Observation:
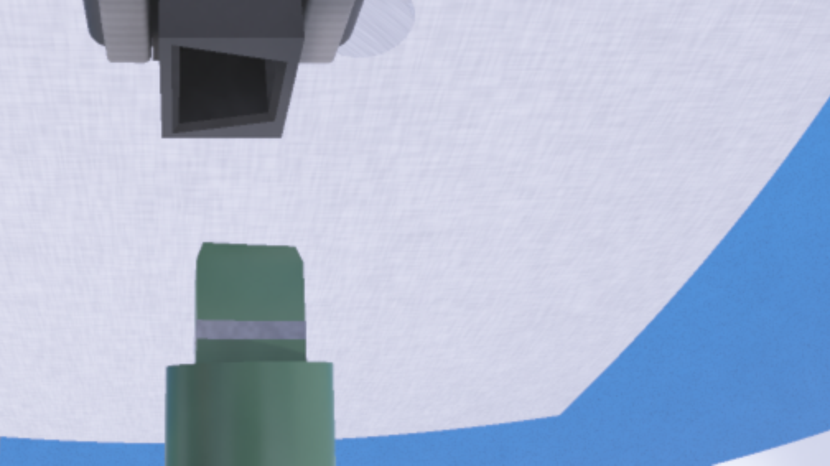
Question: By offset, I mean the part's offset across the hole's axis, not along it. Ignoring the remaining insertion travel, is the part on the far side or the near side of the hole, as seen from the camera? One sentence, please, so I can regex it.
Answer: It is on the near side.
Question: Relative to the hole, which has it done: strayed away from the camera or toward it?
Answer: toward
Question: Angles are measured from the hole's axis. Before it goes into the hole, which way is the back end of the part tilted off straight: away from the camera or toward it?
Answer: The back end is tilted 8° away from the camera.
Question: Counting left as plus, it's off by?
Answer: -1.6 mm
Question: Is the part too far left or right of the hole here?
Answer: right
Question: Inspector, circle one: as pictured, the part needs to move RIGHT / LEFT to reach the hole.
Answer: Left
